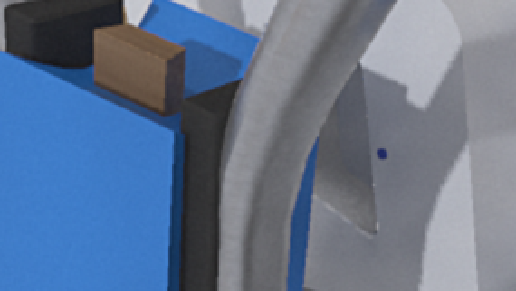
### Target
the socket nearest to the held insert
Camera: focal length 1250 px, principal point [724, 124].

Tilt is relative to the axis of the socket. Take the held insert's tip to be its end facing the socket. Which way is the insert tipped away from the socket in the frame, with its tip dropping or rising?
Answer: rising
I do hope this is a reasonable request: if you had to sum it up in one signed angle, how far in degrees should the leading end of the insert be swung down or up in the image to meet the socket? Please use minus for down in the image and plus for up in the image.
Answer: -3°
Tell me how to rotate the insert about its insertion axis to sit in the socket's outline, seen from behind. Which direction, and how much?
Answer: Counterclockwise, 14 degrees
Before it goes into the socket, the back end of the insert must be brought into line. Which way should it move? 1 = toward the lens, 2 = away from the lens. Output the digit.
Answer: 2
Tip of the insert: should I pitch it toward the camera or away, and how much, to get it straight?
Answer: Toward, 5°
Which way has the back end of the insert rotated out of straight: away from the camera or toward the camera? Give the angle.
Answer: Toward the camera, 5°
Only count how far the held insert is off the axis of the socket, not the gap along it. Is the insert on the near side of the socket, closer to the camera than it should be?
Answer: Yes
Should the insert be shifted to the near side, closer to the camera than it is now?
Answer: No
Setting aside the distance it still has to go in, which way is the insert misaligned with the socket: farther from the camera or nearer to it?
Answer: Nearer
